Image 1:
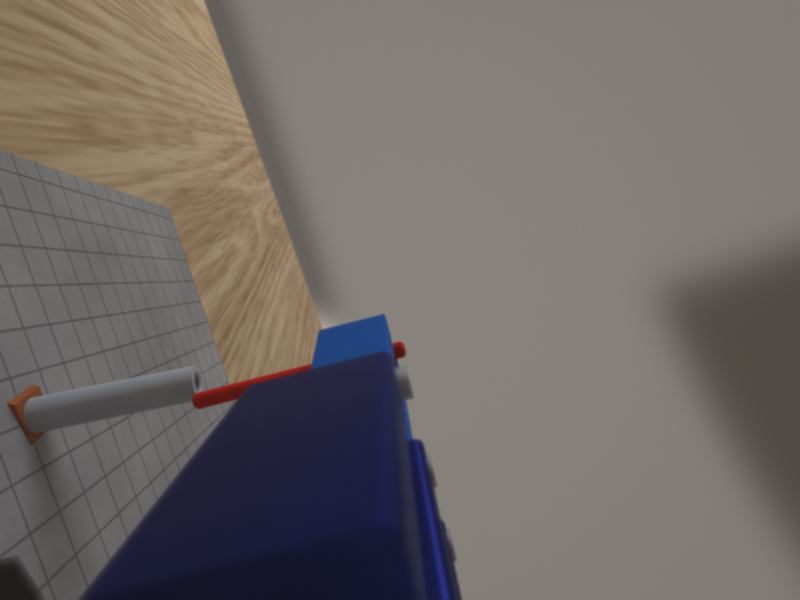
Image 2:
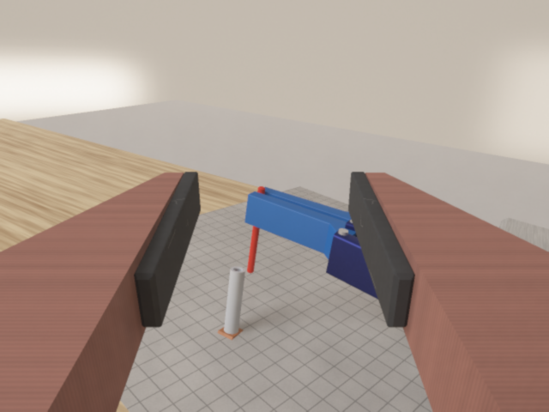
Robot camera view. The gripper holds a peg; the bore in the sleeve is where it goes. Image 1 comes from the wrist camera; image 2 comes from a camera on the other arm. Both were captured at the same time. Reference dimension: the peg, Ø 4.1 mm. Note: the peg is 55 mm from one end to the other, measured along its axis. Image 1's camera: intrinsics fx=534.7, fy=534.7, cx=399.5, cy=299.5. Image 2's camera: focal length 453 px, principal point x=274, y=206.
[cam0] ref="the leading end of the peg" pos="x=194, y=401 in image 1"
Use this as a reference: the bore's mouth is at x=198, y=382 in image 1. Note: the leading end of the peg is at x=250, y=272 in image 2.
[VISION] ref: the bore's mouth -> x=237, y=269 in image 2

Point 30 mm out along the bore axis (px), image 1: x=310, y=360
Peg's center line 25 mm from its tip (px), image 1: x=290, y=377
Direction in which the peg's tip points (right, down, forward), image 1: [-0.97, 0.25, 0.01]
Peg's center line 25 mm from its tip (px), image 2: x=255, y=234
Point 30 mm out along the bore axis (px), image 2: x=243, y=222
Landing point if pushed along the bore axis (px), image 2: x=250, y=272
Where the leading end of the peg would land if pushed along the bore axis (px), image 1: x=193, y=402
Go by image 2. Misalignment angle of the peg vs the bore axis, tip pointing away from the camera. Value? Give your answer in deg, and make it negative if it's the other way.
6
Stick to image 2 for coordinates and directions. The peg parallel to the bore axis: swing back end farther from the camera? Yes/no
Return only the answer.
Yes
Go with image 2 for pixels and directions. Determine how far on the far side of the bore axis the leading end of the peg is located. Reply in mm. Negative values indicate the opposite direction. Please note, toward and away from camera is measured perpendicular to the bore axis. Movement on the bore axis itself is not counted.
-2.7
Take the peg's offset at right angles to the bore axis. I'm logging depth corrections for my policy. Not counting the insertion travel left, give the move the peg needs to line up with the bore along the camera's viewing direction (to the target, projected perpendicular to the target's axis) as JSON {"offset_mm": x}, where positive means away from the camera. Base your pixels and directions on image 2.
{"offset_mm": 2.7}
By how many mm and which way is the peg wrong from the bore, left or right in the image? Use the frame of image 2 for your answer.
7.5 mm right
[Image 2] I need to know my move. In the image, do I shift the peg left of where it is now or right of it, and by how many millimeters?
Left of it, 7.5 mm
